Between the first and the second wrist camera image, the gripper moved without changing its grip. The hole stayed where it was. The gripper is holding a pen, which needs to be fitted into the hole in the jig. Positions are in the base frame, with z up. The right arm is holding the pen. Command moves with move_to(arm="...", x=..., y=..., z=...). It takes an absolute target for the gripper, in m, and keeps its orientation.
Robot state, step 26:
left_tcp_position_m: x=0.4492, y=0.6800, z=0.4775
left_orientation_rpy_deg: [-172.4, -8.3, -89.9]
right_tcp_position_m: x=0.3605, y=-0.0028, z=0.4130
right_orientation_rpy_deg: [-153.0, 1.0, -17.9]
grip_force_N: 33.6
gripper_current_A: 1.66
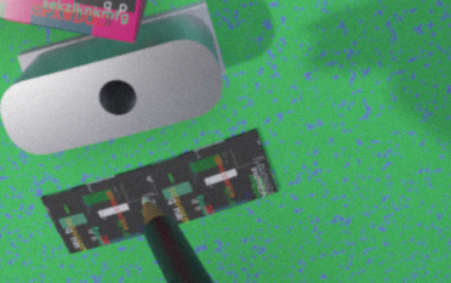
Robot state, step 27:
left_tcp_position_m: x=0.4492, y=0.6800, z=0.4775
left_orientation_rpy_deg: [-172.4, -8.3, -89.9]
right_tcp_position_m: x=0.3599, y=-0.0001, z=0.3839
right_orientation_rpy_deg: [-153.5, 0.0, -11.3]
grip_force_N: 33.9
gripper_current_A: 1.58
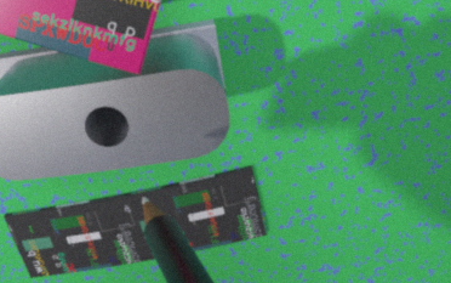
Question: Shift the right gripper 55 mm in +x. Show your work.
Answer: Now at x=0.3599, y=-0.0001, z=0.3839
Move by x=0.0550, y=0.0000, z=0.0000
x: 0.3599 + 0.0550 = 0.4149
y: -0.0001 + 0.0000 = -0.0001
z: 0.3839 + 0.0000 = 0.3839
=> move_to(arm="right", x=0.4149, y=-0.0001, z=0.3839)
